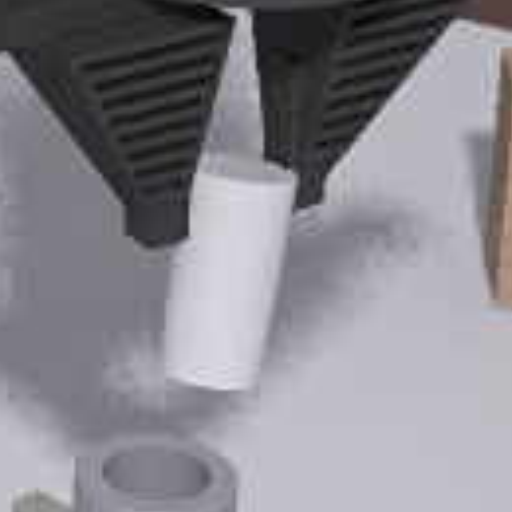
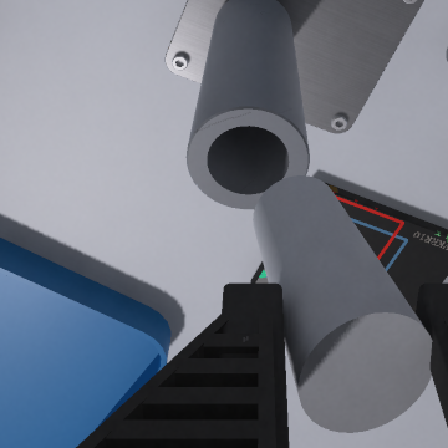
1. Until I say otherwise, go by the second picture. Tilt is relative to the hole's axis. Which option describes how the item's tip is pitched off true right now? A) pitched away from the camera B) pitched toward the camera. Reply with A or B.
A
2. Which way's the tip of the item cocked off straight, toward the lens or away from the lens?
Away
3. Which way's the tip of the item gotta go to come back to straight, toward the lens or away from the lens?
Toward
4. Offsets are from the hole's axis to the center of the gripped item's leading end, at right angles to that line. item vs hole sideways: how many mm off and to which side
9.1 mm, right
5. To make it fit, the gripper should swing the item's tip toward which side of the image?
Right
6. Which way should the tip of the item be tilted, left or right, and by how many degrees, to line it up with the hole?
Right, 12 degrees
